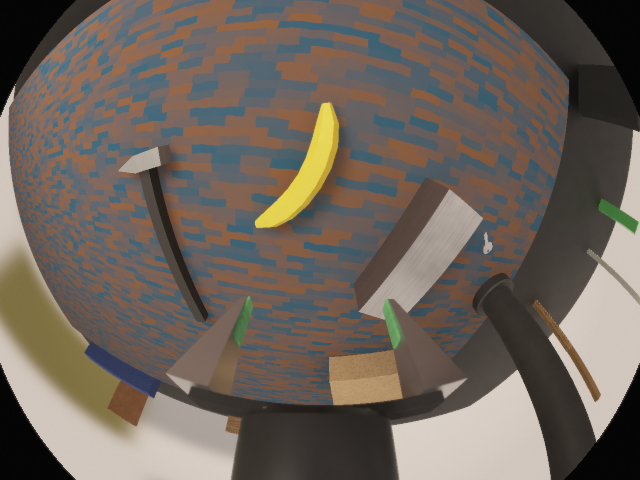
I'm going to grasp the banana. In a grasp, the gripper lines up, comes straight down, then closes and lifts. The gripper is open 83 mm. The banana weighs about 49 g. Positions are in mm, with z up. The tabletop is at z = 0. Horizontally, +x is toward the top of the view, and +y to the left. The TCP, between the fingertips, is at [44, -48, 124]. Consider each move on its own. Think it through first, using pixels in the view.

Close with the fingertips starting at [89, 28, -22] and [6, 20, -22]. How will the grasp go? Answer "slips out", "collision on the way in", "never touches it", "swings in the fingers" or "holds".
Open fingertips: [254, 180] and [267, 243]
Their height above the table: -22 mm
Way in: a finger hits the table at [267, 251].
Answer: collision on the way in

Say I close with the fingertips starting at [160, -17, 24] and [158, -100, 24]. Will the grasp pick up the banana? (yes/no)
Open fingertips: [283, 112] and [379, 116]
Their height above the table: 24 mm
Way in: clear.
Between the pads: nothing. They close 8 mm short of it.
Answer: no

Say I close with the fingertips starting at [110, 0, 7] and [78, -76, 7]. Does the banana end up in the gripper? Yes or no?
Open fingertips: [270, 165] and [347, 195]
Their height above the table: 7 mm
Way in: clear.
The fingers overlap it by 16 mm from their tips.
Width at the pads: 27 mm
Once gripped, the pads press on it about 10° from head-on.
Weight: about 49 g
Center of mass: [304, 177], 6 mm horizontally from the middle of where it's gripped
The pads can hold that.
Answer: Yes
